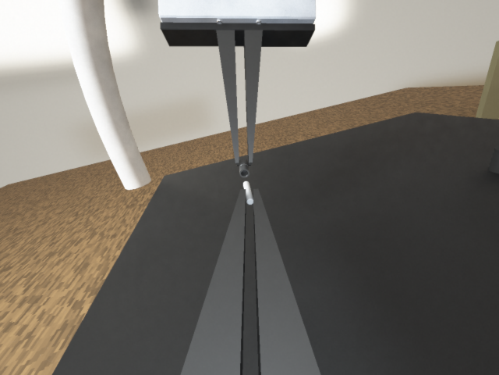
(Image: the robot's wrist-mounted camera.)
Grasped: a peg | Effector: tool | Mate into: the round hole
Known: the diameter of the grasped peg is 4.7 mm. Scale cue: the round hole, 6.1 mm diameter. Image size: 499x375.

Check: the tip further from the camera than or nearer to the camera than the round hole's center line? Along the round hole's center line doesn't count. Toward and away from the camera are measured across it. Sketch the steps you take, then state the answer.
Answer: Tip at (246, 183), round hole at (244, 173)
Gap along the axis ≈ 24.2 mm
Pushed straight in, it lands at (244, 169)
Its miss has a component of 4.4 px nearer to the camera
Scale that way ≈ 1.0 px/mm
Offset = 4.4 / 1.0 = 4.4 mm
Answer: nearer

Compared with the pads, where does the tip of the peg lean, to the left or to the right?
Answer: left
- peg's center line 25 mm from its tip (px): (250, 200)
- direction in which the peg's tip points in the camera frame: [-0.12, -0.47, 0.87]
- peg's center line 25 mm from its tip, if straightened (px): (248, 203)
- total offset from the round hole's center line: 4.4 mm
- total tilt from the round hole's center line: 6 deg
